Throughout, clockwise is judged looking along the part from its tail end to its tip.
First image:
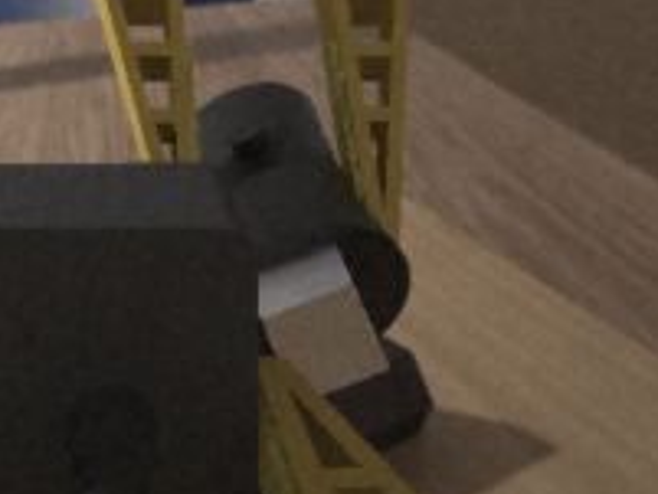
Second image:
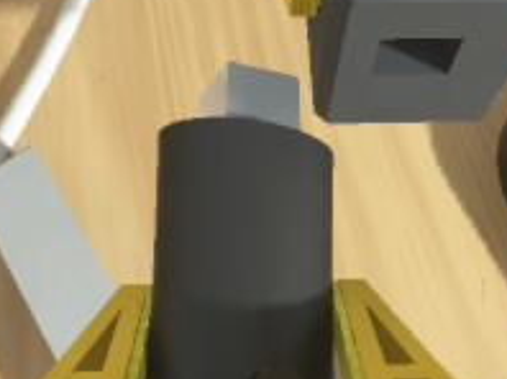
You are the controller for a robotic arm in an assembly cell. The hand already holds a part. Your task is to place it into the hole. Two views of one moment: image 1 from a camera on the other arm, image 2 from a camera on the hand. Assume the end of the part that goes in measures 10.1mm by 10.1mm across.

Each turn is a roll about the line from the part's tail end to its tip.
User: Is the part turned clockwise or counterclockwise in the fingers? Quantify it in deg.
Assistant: 24 degrees clockwise

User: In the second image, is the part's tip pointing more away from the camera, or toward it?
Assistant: Away

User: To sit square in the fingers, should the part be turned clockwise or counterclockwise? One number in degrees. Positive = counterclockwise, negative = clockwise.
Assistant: +24
